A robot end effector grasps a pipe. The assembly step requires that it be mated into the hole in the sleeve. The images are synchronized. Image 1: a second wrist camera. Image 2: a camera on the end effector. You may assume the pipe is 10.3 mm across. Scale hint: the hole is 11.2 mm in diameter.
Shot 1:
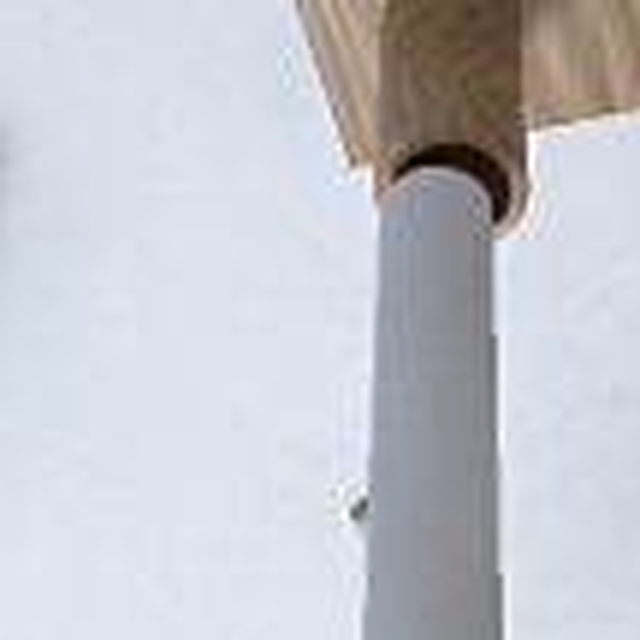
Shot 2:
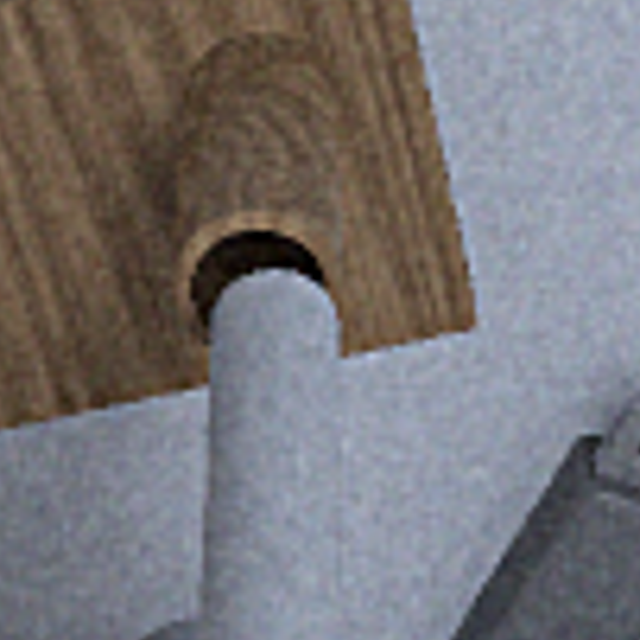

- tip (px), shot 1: (435, 215)
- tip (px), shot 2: (274, 325)
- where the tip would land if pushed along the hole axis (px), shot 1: (435, 188)
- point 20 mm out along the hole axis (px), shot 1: (451, 330)
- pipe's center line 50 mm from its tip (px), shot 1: (432, 618)
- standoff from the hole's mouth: 0.004 m
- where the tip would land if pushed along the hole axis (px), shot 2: (274, 296)
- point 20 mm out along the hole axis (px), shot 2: (255, 438)
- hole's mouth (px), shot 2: (258, 290)
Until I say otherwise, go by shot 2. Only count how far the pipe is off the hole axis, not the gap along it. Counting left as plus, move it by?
1 mm
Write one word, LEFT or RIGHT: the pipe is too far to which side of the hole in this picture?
RIGHT
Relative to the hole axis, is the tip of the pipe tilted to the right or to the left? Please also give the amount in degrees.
0 degrees
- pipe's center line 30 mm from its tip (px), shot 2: (272, 564)
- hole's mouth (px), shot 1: (451, 193)
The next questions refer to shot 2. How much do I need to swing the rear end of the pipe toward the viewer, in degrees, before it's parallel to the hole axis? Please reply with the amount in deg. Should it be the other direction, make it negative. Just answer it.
0
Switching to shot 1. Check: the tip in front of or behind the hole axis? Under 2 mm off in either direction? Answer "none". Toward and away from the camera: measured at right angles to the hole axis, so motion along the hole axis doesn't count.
none
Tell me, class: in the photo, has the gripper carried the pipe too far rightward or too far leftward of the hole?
It has carried it too far leftward.
